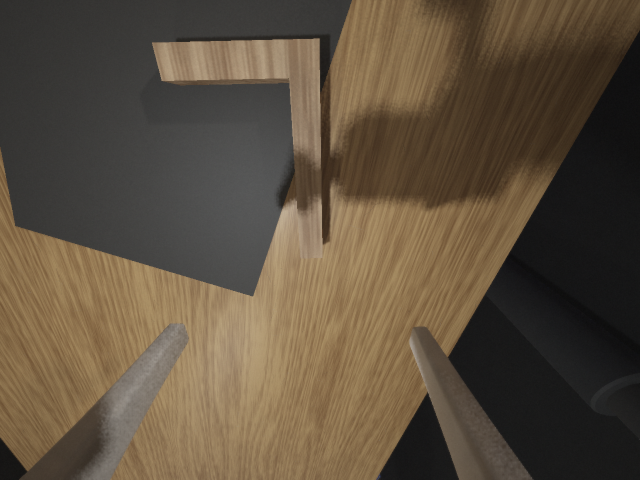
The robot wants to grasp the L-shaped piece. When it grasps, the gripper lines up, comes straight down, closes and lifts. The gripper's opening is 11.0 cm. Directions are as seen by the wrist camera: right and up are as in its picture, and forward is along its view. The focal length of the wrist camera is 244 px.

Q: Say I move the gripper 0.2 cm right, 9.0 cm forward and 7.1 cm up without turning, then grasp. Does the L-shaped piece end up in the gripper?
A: Yes

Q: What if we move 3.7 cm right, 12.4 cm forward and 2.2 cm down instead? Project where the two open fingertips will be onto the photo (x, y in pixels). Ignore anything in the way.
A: (291, 307) and (401, 308)

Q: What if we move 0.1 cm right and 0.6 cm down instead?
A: (188, 343) and (412, 346)

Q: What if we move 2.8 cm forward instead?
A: (212, 314) and (393, 316)

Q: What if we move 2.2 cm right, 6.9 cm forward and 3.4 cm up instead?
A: (264, 254) and (406, 256)
